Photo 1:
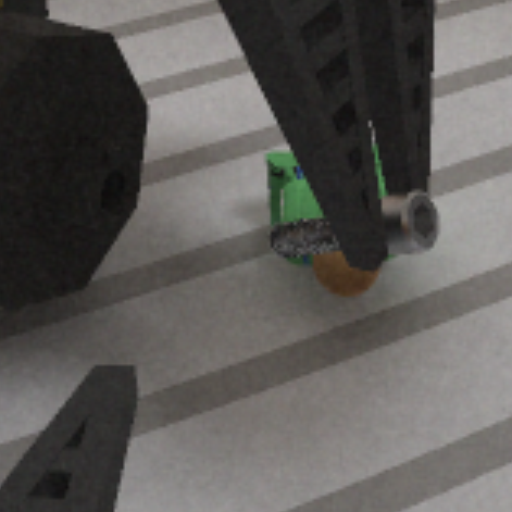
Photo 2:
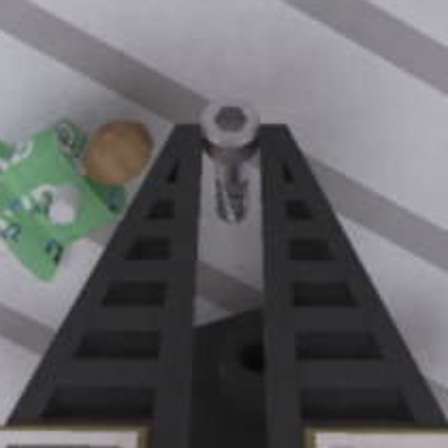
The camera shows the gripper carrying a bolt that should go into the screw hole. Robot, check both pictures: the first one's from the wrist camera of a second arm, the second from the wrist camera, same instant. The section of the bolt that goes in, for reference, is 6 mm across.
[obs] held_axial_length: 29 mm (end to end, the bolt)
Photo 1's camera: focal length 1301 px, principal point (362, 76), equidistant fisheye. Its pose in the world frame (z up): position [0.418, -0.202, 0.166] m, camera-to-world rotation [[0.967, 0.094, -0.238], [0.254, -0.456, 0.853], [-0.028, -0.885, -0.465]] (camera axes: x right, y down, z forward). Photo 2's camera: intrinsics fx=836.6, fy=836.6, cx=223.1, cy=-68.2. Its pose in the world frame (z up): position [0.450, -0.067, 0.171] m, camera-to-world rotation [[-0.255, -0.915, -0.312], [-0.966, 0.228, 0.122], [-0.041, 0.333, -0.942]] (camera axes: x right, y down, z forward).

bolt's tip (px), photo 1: (280, 240)
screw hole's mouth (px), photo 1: (116, 191)
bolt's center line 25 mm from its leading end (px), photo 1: (402, 223)
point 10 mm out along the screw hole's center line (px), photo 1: (164, 205)
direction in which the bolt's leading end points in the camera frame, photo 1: [-0.78, 0.18, 0.60]
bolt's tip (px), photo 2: (232, 209)
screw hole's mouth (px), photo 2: (258, 353)
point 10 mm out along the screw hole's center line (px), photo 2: (257, 311)
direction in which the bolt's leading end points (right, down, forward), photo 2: [0.02, 0.72, 0.70]
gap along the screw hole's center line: 30 mm
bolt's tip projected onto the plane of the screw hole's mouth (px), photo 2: (236, 338)
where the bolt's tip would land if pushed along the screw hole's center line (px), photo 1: (133, 196)
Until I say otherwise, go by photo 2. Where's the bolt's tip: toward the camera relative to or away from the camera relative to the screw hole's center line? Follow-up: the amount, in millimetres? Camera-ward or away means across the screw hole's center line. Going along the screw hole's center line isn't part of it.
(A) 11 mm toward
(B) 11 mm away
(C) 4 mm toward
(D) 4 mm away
D
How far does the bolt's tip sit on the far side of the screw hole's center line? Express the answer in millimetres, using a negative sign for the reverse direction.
4
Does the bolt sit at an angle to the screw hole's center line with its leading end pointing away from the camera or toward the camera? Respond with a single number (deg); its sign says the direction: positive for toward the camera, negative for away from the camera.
-25
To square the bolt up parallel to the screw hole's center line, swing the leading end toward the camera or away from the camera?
toward
